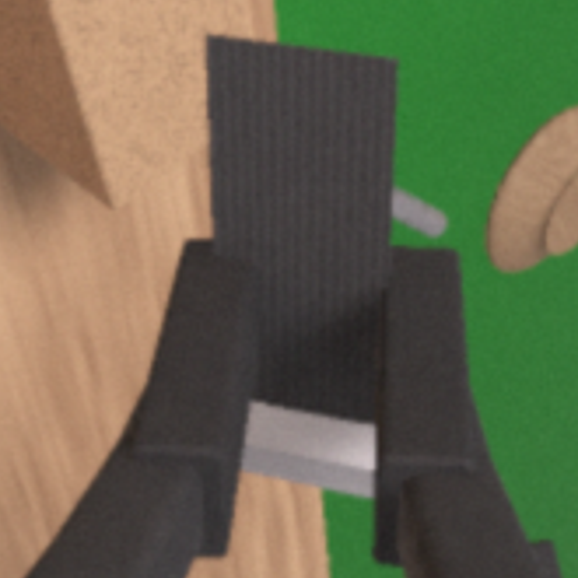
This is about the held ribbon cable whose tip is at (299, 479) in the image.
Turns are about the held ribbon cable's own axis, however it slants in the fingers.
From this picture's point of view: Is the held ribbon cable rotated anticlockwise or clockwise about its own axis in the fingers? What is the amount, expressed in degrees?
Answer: Clockwise, 14°
